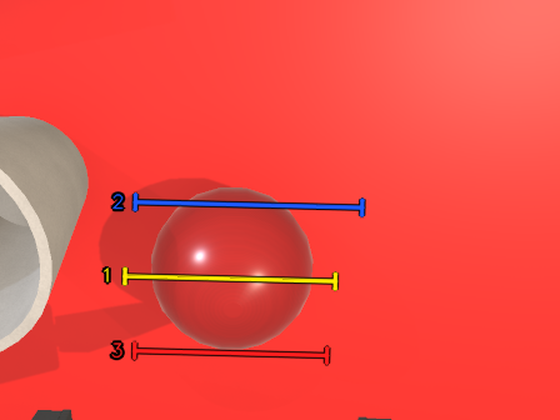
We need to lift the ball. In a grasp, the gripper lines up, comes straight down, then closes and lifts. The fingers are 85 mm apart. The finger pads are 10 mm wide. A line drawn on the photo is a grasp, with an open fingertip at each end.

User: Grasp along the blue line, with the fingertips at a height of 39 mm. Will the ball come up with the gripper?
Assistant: No.
